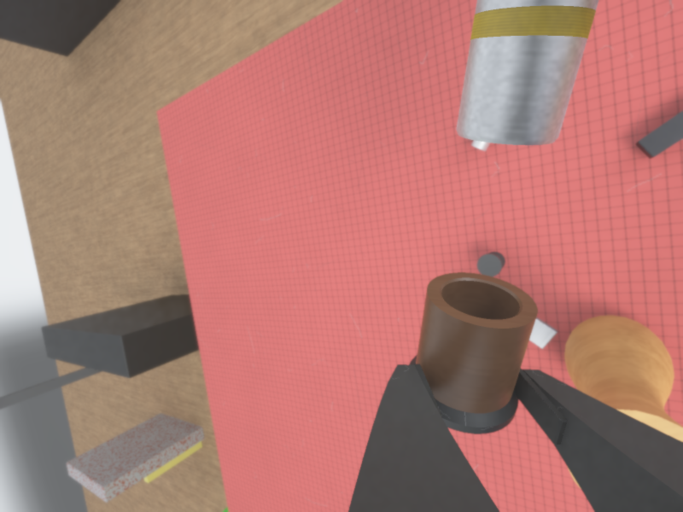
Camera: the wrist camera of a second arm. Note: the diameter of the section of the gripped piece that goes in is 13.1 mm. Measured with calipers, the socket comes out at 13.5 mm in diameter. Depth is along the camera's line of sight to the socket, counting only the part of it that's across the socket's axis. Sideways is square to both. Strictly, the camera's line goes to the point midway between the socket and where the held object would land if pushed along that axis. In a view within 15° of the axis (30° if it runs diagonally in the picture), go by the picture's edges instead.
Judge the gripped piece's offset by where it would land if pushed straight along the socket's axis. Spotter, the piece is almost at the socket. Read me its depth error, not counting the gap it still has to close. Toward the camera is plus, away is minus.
+4.2 mm
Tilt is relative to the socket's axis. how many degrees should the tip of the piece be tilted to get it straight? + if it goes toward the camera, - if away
+3°
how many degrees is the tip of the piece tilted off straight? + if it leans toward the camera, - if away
-3°
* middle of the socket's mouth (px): [479, 296]
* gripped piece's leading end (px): [504, 136]
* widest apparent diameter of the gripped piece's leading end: 96 px
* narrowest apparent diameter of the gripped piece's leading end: 13 px
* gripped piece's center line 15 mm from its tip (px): [533, 6]
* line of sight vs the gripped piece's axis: 82°
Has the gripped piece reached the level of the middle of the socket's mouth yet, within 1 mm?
no
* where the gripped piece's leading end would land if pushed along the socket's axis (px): [468, 305]
